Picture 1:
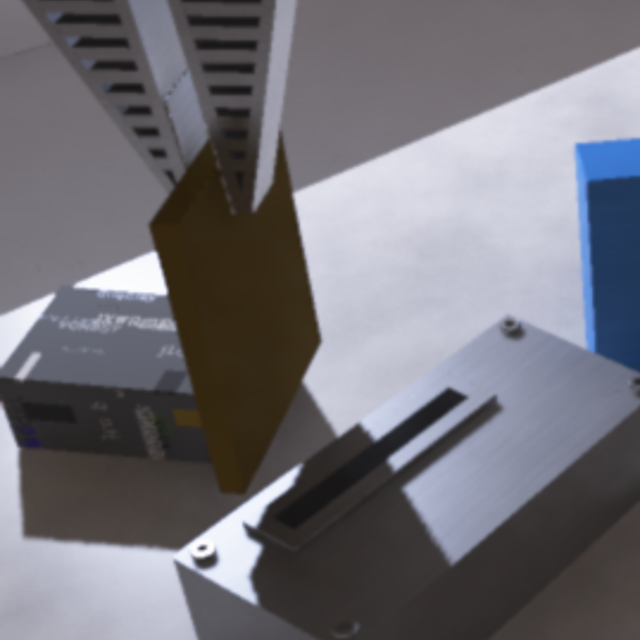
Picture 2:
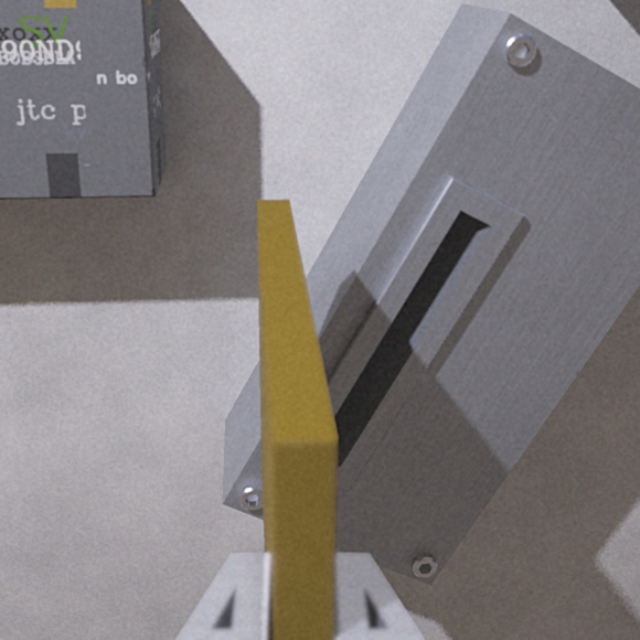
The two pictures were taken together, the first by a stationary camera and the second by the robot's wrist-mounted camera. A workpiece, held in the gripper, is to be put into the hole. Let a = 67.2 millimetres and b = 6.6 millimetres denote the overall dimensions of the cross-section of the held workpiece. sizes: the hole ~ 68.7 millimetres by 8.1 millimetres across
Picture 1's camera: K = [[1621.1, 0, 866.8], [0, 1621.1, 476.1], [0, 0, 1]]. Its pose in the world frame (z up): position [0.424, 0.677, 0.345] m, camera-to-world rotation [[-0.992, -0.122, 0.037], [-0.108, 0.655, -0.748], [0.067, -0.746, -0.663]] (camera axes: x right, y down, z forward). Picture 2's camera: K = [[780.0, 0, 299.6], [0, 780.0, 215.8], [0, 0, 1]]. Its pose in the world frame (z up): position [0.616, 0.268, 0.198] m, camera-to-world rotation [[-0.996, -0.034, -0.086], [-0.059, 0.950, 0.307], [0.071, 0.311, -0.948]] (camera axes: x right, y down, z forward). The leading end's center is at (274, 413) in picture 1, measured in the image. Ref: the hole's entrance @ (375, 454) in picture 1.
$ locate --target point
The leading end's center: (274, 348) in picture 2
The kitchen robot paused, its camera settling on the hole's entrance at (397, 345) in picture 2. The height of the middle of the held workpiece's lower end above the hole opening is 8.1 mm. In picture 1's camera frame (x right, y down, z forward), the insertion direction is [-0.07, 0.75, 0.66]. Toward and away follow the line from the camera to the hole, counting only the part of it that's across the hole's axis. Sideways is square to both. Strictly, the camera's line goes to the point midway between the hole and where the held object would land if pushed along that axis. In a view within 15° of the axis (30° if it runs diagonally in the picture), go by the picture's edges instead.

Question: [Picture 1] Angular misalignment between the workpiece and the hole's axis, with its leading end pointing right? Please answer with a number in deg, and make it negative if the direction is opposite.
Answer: 0.0
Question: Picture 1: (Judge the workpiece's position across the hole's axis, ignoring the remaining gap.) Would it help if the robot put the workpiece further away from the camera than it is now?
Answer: No
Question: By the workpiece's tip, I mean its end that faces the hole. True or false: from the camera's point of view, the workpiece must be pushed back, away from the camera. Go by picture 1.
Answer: False
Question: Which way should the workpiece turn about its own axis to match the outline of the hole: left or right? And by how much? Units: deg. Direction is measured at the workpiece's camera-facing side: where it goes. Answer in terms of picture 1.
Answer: 28.1 deg left
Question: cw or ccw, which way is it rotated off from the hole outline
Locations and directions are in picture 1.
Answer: ccw
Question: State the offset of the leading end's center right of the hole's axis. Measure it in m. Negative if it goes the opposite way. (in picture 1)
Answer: -0.0242
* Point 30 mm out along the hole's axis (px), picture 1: (360, 369)
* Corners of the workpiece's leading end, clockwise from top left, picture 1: (299, 340), (322, 342), (245, 495), (220, 493)
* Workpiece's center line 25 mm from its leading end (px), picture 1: (257, 341)
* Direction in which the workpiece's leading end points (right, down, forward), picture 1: [-0.07, 0.75, 0.66]
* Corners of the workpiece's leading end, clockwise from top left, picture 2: (256, 199), (289, 199), (290, 480), (261, 481)
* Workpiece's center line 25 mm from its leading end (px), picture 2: (280, 412)
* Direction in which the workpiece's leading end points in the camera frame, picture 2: [-0.07, -0.31, 0.95]
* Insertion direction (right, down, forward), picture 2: [-0.07, -0.31, 0.95]
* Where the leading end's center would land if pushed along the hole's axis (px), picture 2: (273, 331)
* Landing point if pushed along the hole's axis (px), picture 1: (279, 436)
